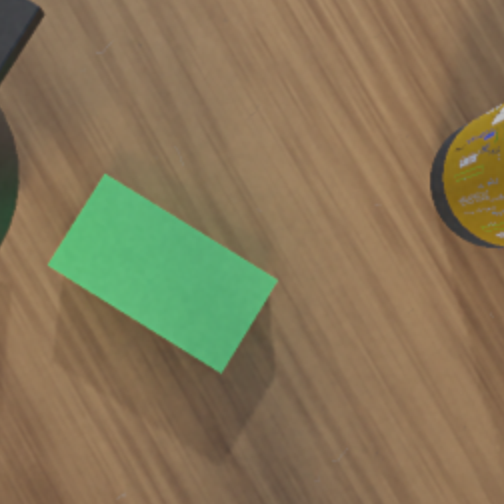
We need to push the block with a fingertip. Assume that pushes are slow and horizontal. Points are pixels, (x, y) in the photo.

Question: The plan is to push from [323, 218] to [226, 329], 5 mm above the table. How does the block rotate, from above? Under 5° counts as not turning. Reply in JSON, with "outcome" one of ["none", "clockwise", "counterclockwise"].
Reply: {"outcome": "clockwise"}
